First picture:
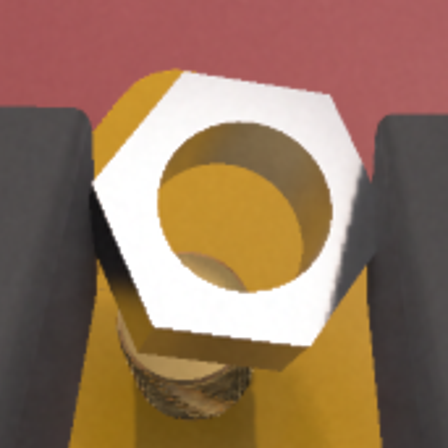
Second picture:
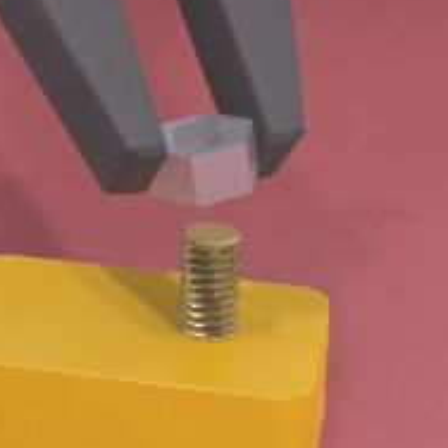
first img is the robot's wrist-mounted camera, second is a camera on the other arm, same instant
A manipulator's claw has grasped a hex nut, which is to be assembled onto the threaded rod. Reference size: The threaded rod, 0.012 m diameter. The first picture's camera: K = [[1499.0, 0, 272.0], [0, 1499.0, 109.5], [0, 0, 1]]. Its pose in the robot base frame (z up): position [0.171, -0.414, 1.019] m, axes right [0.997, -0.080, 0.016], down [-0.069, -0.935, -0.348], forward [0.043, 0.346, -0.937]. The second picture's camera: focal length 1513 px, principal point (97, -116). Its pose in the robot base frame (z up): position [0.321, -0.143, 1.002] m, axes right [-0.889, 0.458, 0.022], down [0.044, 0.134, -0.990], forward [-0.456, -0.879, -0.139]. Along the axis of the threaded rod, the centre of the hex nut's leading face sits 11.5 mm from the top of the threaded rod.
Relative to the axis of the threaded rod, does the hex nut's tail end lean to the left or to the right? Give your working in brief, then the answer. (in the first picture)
Bottom at (221, 242)
10 mm back along its center line: (244, 206)
If it were straight, that would be at (219, 205)
The difference has a component of 25.3 px to the right
At about 13.81 px/mm, that's 25.3 / 13.81 = 1.8 mm
Its tail end leans asin(1.8 / 10) = 10° that way, so its bottom points to the left
Answer: right
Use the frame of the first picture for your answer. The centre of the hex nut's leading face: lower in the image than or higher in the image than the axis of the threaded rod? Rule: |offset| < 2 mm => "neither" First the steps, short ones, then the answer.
Bottom at (221, 242), threaded rod at (185, 316)
Gap along the axis ≈ 11.5 mm
Pushed straight on, it lands at (223, 277)
Its miss has a component of 38.5 px toward the top of the picture
Scale that way ≈ 11.49 px/mm
Offset = 38.5 / 11.49 = 3.4 mm
Answer: higher
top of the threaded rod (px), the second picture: (211, 232)
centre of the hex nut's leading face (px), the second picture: (206, 183)
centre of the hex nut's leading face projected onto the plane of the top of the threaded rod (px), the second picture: (204, 240)
